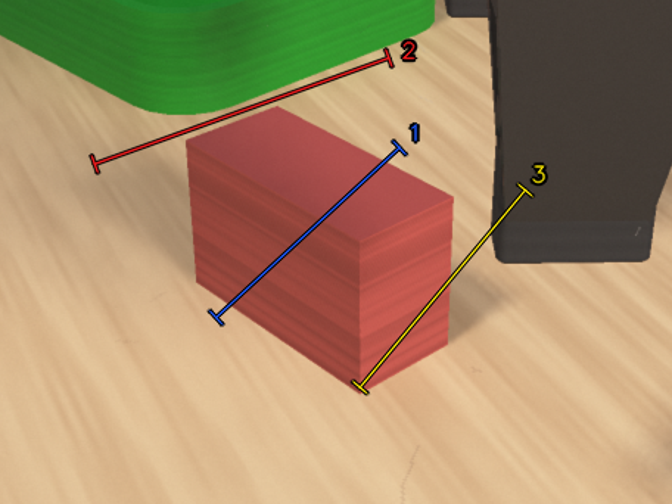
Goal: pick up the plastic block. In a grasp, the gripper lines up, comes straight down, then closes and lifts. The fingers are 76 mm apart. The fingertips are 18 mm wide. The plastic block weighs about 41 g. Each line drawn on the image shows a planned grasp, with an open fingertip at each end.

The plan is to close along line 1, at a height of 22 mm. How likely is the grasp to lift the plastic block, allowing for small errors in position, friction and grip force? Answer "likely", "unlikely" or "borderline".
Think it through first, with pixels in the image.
Open fingertips: (216, 317) and (399, 147)
Way in: clear.
The fingers overlap it by 14 mm from their tips.
Width at the pads: 32 mm
Once gripped, the pads press on it head-on.
Weight: about 41 g
Center of mass: (316, 242), 0 mm horizontally from the middle of where it's gripped
The pads can hold that.
Answer: likely
